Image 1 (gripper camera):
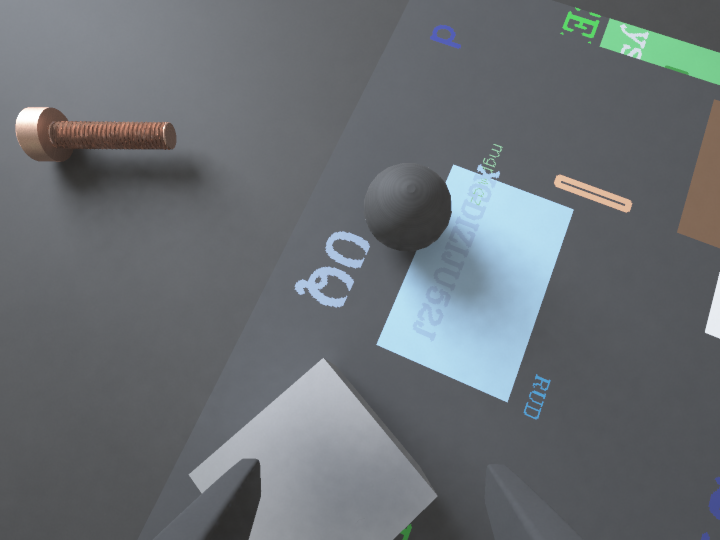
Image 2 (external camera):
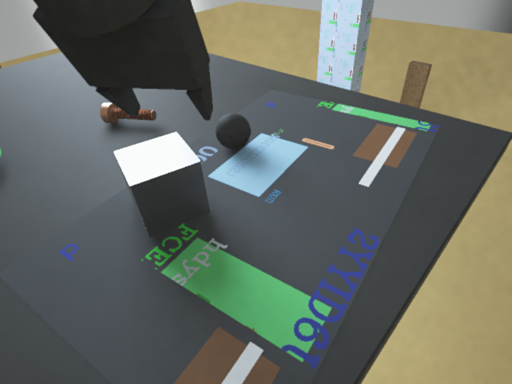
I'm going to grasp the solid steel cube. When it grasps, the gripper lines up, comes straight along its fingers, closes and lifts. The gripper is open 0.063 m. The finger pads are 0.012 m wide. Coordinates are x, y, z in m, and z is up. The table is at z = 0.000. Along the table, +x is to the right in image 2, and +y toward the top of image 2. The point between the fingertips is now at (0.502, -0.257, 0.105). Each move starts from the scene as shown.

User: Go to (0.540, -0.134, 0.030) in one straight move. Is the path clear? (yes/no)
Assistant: yes

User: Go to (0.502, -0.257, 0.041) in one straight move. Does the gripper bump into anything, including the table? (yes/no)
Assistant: yes

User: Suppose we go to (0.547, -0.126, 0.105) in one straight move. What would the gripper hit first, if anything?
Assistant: Nothing

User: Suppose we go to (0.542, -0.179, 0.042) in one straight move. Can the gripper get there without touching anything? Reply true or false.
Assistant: true
